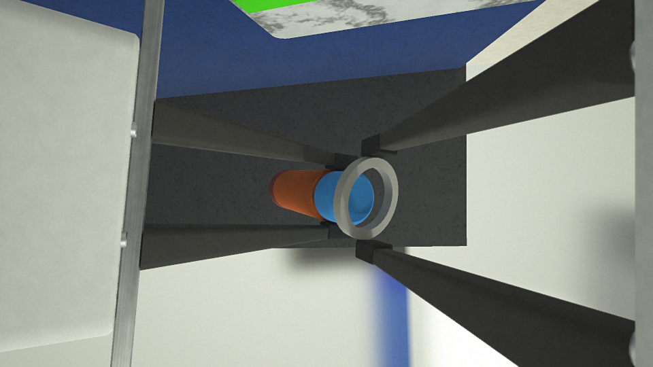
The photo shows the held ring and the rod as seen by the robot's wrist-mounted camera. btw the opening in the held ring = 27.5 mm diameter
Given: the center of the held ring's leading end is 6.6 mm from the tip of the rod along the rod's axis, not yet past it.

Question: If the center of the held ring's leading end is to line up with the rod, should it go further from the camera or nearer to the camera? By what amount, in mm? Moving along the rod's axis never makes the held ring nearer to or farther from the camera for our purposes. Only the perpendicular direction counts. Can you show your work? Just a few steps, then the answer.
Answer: Leading end at (363,197), rod at (354,198)
Gap along the axis ≈ 6.6 mm
Pushed straight on, it lands at (355,196)
Its miss has a component of 1.4 px further from the camera
Scale that way ≈ 1.84 px/mm
Offset = 1.4 / 1.84 = 0.8 mm
Answer: 0.8 mm nearer
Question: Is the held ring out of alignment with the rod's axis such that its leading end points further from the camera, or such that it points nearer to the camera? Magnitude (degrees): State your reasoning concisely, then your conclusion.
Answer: If it were straight, the held ring would be seen about 35° from end-on
It's seen about 48° from end-on
Its back end leans 48 - 35 = 13° further from the camera, so its leading end points nearer to the camera
Answer: 13° nearer
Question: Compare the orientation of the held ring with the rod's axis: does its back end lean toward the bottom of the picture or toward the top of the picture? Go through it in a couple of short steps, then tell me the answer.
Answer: Leading end at (363,197)
10 mm back along its center line: (381,202)
If it were straight, that would be at (377,199)
The difference has a component of 2.5 px toward the bottom of the picture
At about 2.42 px/mm, that's 2.5 / 2.42 = 1.0 mm
Its back end leans asin(1.0 / 10) = 6° that way, so its leading end points toward the top of the picture
Answer: Down
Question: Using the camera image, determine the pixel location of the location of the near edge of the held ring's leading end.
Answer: (333,193)
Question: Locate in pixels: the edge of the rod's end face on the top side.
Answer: (357,175)
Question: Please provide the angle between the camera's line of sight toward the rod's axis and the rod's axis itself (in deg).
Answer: 33
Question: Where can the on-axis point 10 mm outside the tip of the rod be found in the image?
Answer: (366,200)
